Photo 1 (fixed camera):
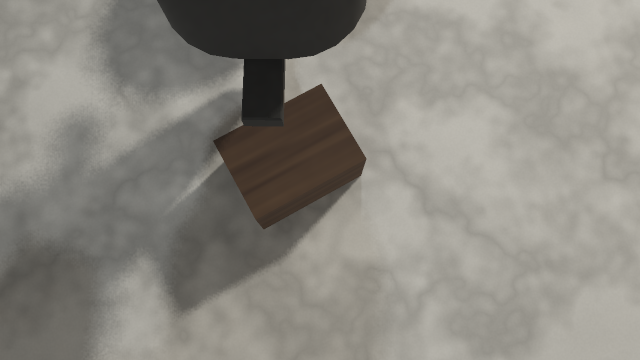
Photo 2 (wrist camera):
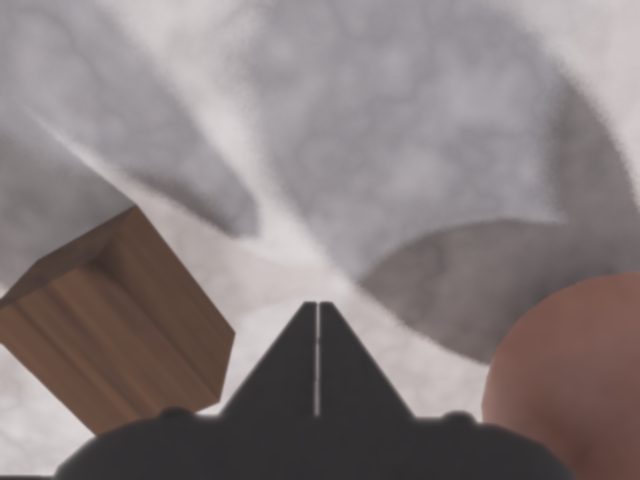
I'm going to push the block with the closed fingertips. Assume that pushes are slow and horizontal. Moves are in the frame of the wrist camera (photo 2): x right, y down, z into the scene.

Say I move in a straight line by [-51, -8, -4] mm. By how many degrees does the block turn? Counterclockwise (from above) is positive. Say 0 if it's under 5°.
29

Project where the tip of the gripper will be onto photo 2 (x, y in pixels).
[80, 284]

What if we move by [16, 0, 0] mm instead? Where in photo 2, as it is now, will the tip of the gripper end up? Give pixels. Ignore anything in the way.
[390, 317]
